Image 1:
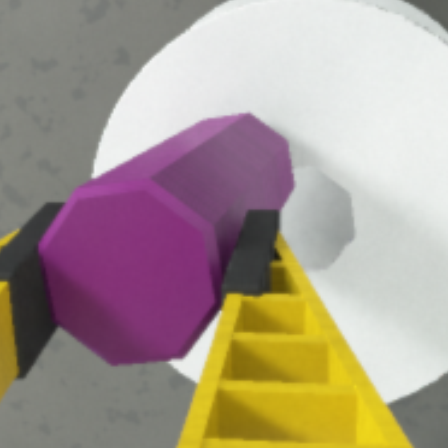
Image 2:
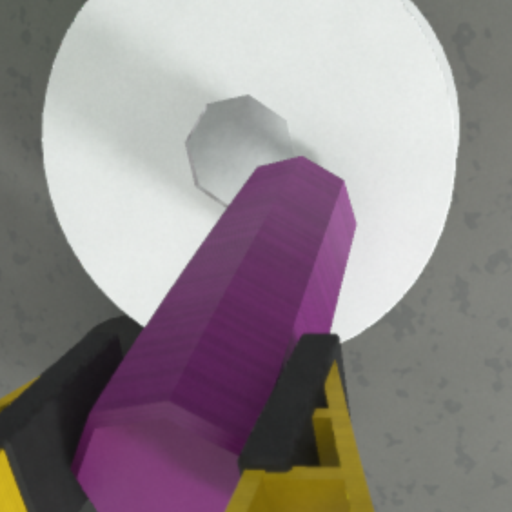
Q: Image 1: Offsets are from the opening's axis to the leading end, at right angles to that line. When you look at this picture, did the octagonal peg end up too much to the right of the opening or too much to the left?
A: left

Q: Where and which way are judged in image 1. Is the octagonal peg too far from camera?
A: No

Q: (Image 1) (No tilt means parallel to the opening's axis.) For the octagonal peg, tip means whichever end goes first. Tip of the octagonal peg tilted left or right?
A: Right

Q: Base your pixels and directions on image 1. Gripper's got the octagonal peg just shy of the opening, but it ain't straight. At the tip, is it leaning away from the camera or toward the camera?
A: Away

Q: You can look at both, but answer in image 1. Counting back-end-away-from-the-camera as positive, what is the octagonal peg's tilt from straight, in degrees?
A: -6 degrees

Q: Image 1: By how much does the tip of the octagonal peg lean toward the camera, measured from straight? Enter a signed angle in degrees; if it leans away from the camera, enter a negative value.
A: -6°
